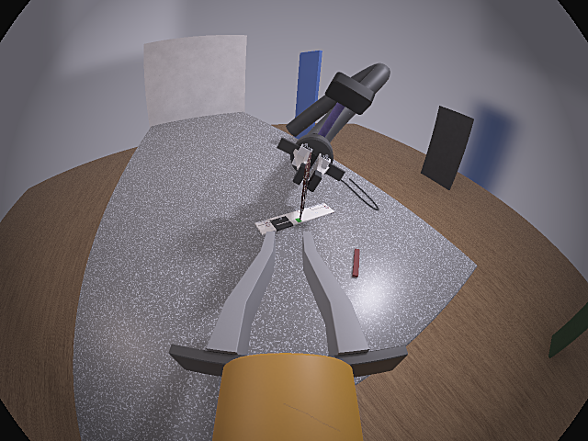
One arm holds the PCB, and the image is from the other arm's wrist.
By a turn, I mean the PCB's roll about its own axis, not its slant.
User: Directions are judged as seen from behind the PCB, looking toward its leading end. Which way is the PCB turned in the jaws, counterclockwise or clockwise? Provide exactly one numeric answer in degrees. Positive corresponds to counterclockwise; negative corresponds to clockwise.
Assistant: -22.4
